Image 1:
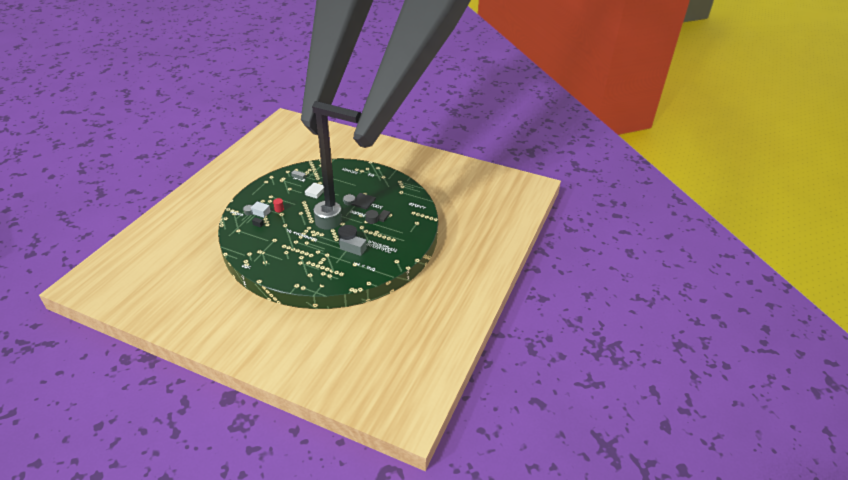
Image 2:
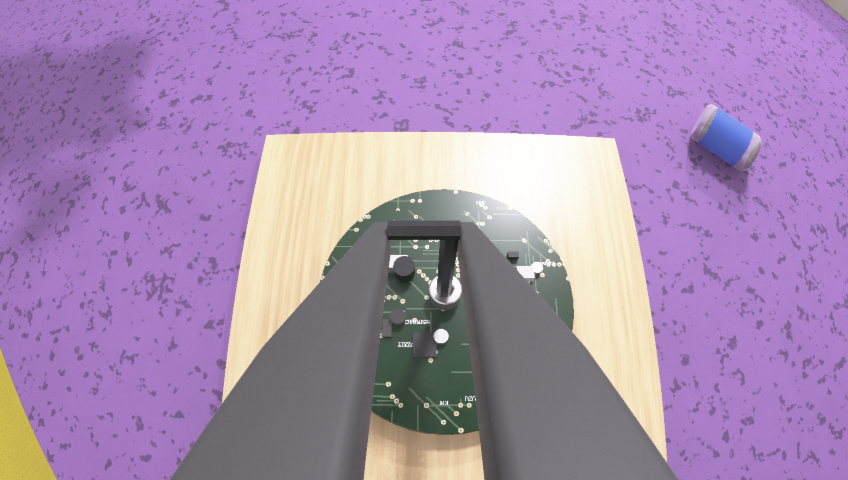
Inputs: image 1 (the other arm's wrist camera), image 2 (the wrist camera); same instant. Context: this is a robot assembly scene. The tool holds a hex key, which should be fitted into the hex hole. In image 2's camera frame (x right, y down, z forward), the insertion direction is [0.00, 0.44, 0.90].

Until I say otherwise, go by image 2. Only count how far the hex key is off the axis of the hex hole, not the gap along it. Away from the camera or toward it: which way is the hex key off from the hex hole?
toward

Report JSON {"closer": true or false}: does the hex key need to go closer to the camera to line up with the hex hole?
{"closer": false}

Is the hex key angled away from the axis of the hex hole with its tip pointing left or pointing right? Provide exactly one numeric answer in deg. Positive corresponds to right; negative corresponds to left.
0
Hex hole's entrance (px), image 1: (327, 208)
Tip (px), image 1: (330, 204)
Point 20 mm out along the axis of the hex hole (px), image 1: (323, 169)
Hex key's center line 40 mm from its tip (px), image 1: (322, 121)
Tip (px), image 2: (443, 291)
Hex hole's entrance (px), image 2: (445, 288)
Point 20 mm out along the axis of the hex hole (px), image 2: (448, 265)
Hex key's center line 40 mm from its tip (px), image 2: (449, 240)
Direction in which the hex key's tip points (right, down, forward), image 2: [0.00, 0.44, 0.90]
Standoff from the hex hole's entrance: 1.3 mm
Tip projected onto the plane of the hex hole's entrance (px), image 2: (443, 292)
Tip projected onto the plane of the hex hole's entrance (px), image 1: (330, 206)
